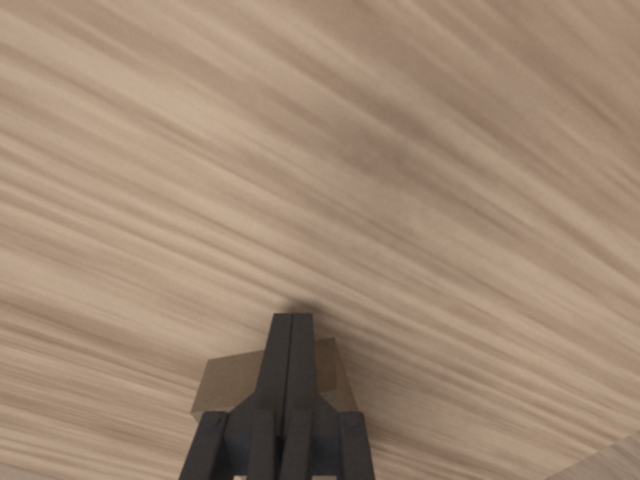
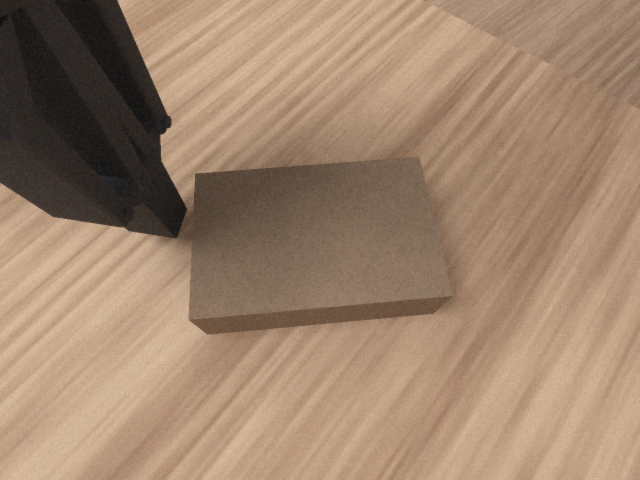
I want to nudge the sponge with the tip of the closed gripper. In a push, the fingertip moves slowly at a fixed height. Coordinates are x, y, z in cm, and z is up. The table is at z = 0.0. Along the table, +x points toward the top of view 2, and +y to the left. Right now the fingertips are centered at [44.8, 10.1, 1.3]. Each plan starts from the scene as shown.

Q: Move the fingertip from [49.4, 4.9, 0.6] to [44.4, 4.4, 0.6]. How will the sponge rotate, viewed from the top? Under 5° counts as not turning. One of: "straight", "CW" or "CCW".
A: CCW

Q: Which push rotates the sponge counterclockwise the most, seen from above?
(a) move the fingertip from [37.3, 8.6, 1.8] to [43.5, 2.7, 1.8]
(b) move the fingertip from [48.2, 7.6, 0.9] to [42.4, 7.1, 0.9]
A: (b)

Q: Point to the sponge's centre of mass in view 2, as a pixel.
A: [315, 244]

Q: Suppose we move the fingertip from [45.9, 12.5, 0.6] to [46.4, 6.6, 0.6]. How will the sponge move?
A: It slides, and turns clockwise by about 15° (seen from above).

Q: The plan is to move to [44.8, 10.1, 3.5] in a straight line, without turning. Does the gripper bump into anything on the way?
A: No.

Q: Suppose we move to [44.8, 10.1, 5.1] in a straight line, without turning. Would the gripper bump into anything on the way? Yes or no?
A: No

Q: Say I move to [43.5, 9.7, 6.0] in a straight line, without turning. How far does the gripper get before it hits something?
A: All the way

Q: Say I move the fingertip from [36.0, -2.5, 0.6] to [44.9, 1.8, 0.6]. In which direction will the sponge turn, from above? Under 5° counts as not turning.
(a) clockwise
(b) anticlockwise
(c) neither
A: b
